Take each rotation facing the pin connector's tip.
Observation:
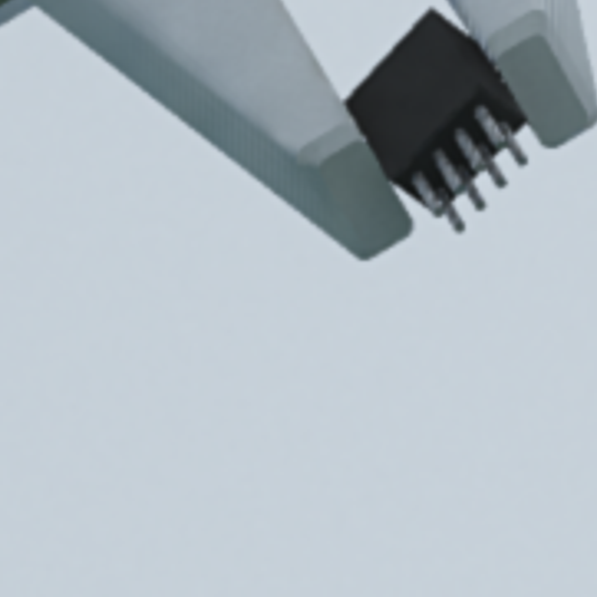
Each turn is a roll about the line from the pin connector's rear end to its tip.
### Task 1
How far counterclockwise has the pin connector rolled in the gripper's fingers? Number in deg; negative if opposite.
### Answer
19.5
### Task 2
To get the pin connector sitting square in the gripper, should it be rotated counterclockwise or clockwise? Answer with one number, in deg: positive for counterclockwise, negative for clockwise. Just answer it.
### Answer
-19.5
